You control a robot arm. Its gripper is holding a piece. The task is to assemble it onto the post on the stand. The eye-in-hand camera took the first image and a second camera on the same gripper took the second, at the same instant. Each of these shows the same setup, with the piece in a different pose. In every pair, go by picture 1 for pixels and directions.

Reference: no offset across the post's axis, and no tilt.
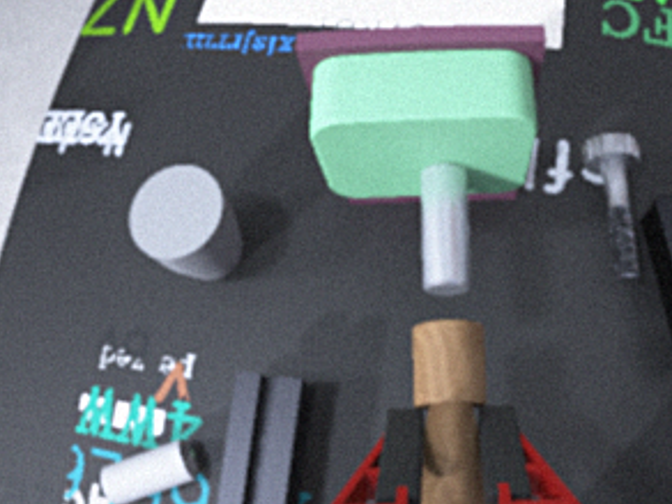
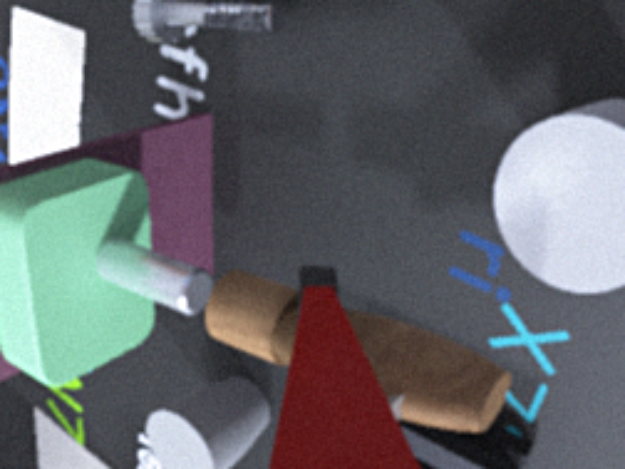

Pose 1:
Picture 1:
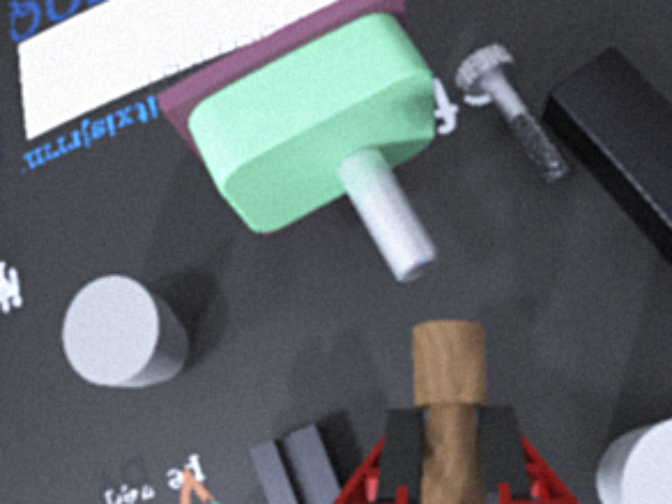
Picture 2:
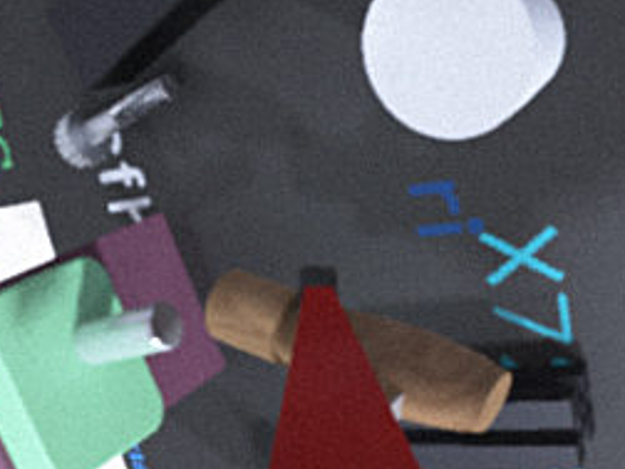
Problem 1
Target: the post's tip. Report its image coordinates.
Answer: [421, 270]

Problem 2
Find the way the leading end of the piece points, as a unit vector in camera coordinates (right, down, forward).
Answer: [-0.02, -0.97, 0.24]

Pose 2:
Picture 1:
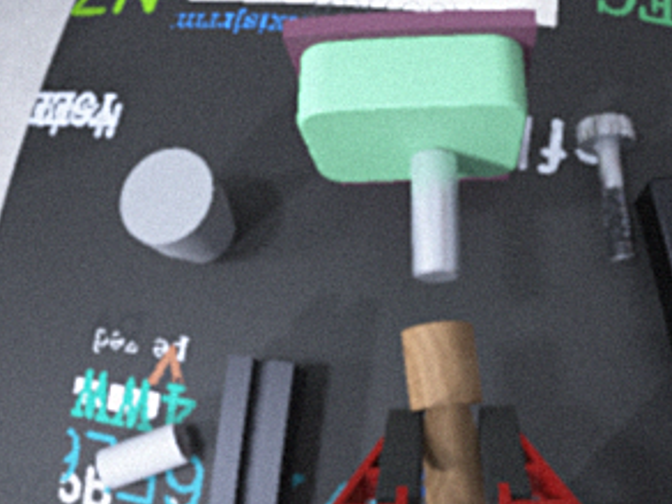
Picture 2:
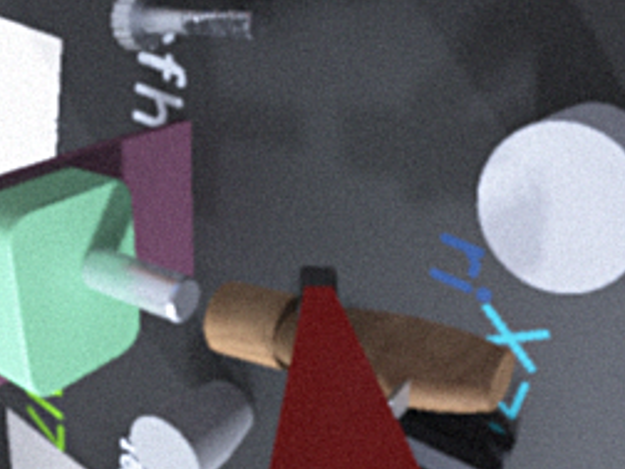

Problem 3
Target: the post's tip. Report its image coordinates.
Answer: [437, 277]

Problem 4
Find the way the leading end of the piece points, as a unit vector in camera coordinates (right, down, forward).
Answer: [-0.12, -0.97, 0.19]

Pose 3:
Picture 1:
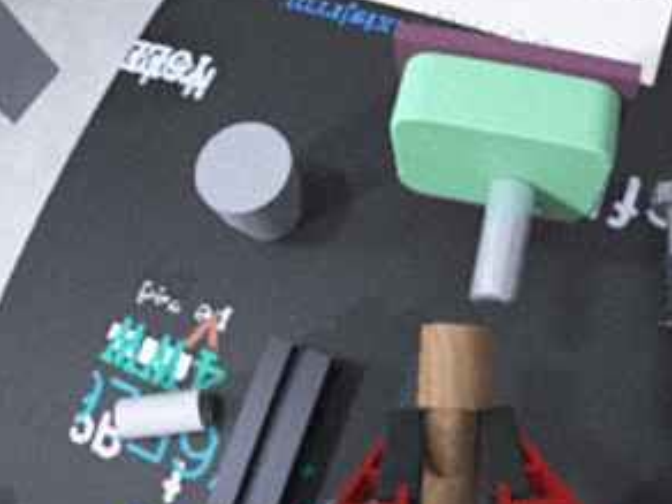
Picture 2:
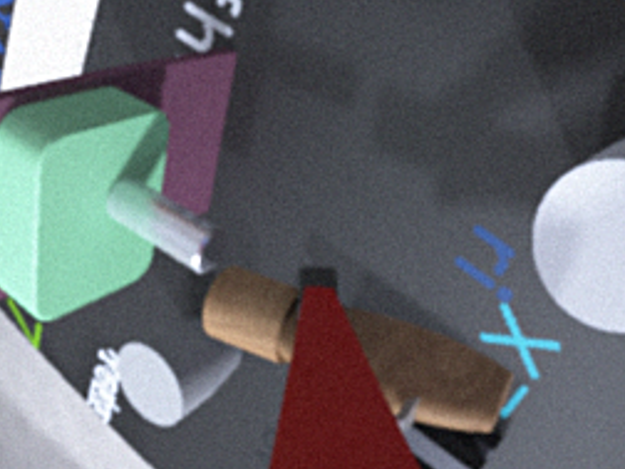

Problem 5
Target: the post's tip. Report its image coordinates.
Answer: [492, 303]

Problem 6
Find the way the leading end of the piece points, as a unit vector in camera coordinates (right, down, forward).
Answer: [0.06, -0.99, 0.11]
